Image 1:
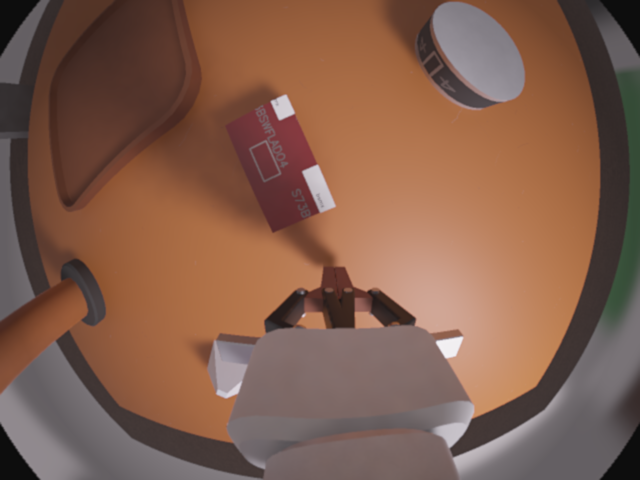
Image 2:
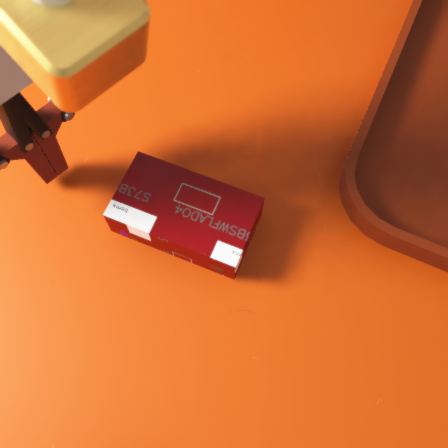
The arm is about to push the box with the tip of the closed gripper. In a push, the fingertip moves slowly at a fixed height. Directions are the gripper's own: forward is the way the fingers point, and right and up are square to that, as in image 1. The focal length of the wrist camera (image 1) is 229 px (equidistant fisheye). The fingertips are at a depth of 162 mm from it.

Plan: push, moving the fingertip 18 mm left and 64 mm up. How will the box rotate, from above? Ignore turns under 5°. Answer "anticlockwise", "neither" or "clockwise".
anticlockwise

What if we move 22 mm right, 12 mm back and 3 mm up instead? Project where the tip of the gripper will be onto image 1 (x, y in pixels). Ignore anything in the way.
[368, 274]
